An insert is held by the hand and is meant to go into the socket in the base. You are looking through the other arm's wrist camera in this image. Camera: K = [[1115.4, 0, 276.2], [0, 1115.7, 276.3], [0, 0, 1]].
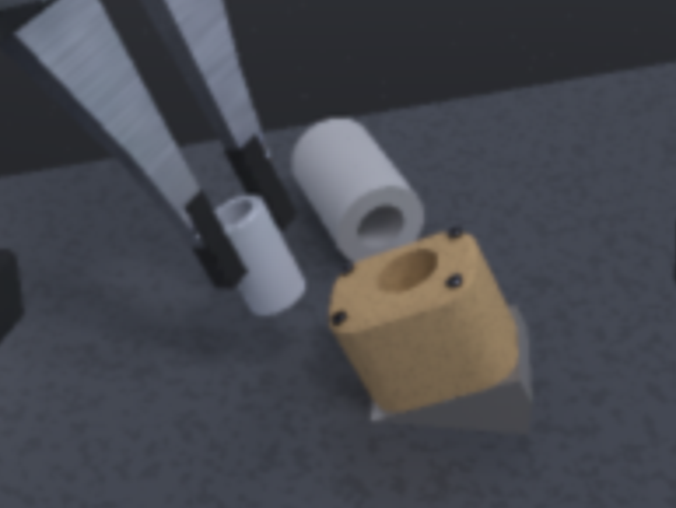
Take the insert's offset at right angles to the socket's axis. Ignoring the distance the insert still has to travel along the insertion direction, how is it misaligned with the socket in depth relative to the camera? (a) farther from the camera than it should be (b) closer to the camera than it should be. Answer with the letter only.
a

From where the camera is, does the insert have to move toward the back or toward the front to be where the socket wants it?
front

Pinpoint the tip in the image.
[277, 295]

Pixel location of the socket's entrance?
[407, 270]

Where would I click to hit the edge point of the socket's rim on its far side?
[397, 256]

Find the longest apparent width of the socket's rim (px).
67

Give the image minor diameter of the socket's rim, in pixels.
35

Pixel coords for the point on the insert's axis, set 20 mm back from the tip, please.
[249, 244]

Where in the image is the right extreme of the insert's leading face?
[304, 281]

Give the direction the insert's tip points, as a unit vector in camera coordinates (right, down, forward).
[0.42, 0.77, 0.48]

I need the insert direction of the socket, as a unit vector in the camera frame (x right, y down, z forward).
[0.46, 0.75, 0.48]

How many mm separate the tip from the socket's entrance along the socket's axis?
3.1 mm

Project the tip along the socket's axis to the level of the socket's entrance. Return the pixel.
[282, 302]
